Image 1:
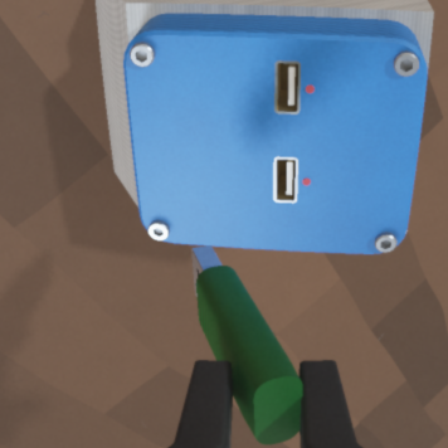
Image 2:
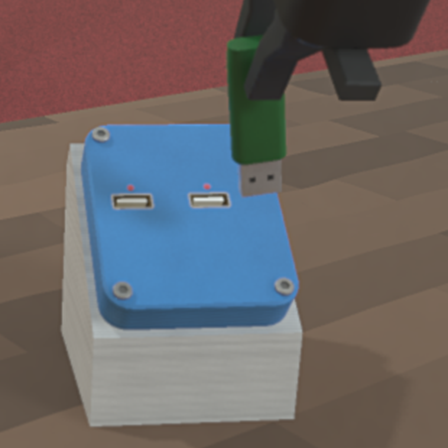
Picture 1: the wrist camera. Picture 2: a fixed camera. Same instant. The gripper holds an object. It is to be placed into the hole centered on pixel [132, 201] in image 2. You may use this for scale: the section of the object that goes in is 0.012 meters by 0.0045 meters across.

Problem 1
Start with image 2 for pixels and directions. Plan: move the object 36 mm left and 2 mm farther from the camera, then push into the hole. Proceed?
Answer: Not yet. Swing the object's rear end 18° right and 19° closer to the camera, pivoting on its leading end. Then make that move, and guide it straight in.
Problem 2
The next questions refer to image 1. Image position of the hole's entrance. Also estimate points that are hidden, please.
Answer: (287,87)
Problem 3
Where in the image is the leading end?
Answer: (202,269)
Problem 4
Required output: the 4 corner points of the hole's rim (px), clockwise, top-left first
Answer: (277,62), (298,63), (297,112), (277,111)
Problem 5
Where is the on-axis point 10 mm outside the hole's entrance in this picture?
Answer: (284,106)
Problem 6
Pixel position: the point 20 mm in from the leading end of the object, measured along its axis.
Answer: (228,318)
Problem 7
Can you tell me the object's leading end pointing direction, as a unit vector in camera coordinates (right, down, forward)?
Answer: [-0.33, -0.24, 0.91]
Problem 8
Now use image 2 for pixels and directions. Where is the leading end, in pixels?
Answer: (260,191)
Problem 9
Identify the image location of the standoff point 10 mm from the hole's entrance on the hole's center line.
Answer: (137,183)
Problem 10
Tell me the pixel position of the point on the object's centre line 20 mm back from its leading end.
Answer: (257,132)
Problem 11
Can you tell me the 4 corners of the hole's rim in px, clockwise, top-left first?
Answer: (112,195), (150,195), (152,207), (114,207)
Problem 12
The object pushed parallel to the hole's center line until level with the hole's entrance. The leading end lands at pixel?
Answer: (240,242)
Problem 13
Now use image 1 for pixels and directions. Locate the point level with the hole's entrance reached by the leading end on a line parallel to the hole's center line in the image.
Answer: (220,200)
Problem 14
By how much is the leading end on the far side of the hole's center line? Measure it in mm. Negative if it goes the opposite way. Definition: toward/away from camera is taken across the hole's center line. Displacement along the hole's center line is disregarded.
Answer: 35
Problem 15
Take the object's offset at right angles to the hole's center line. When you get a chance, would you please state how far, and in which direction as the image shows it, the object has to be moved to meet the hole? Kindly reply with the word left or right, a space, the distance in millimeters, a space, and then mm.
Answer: right 10 mm
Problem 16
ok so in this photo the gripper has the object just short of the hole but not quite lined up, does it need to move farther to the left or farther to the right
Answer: farther to the right
